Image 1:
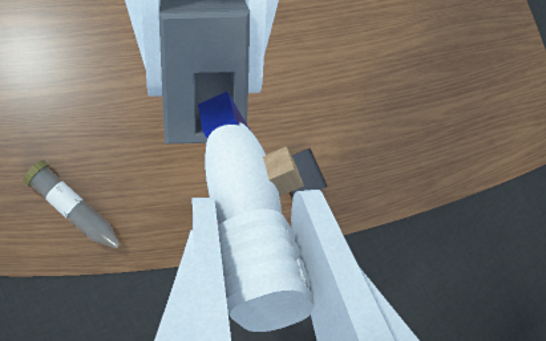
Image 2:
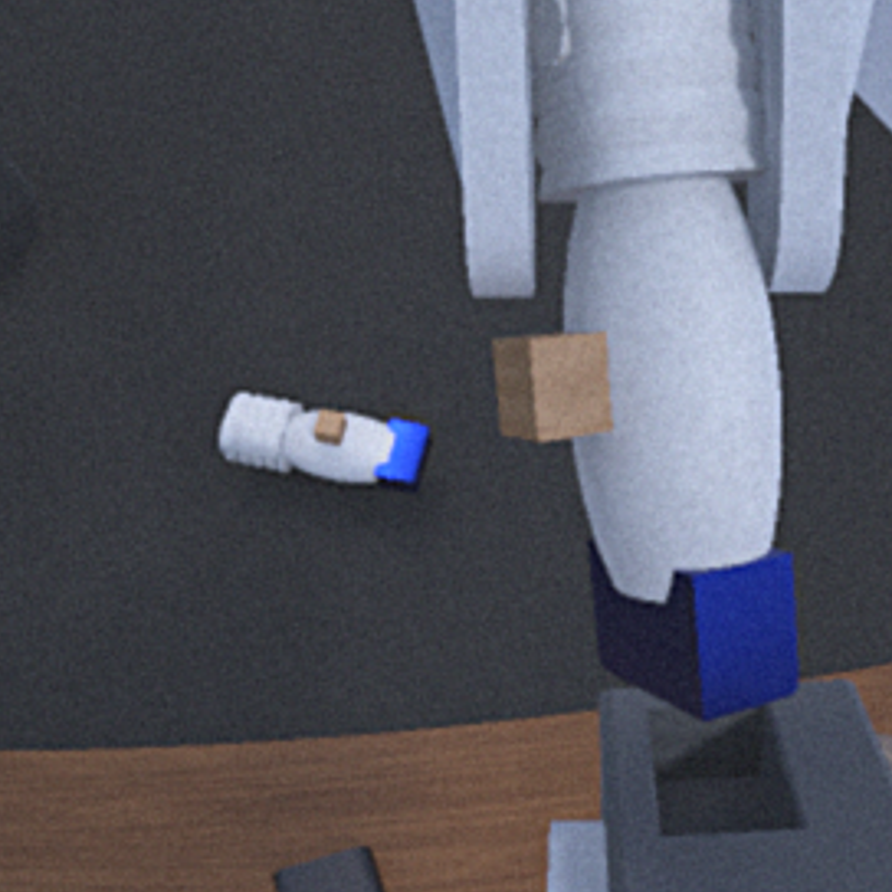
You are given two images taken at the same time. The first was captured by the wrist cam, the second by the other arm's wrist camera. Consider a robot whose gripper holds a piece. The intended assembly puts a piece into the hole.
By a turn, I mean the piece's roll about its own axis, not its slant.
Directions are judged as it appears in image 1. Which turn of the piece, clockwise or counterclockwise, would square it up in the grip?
clockwise

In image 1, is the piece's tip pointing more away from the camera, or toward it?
away

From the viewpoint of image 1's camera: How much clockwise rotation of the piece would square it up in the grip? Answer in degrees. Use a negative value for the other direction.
25

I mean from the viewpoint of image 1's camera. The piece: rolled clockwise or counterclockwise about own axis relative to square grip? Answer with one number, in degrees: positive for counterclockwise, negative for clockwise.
25
